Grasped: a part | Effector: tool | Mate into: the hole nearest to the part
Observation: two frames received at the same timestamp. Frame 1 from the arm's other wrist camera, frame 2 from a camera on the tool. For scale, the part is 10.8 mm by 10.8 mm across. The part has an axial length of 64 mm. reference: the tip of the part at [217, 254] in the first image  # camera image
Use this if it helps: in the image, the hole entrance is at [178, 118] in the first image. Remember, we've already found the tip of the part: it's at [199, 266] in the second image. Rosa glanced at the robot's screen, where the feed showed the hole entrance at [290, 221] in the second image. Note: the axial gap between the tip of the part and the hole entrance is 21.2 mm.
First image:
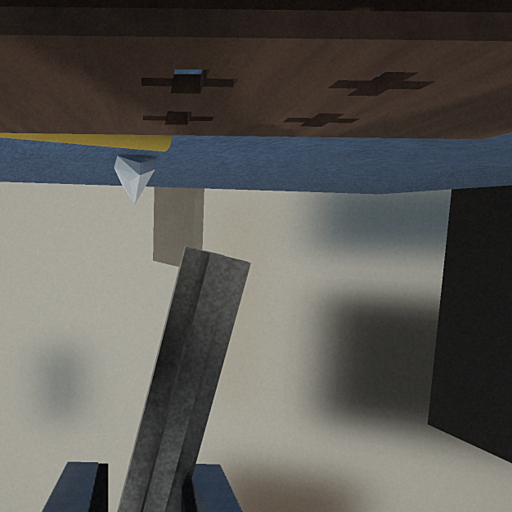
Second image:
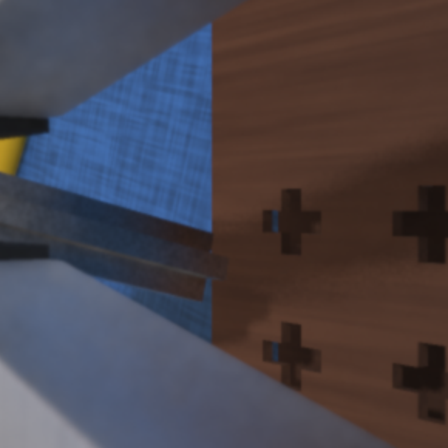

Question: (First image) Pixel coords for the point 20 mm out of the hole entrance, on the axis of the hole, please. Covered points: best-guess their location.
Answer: [175, 246]

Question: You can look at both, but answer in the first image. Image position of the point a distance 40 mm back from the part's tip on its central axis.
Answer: [158, 477]

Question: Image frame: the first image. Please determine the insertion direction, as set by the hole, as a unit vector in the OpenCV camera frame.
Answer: [0.01, -0.99, -0.16]

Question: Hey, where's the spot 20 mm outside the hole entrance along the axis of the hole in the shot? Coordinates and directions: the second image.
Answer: [201, 222]

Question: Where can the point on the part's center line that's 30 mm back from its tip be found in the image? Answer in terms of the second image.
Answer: [44, 225]

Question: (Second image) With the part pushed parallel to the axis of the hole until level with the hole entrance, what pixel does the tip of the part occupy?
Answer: [294, 262]

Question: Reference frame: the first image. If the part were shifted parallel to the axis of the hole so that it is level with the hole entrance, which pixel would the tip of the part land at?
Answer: [221, 118]

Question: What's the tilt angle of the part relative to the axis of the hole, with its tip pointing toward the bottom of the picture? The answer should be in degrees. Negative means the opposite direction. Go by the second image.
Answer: 13
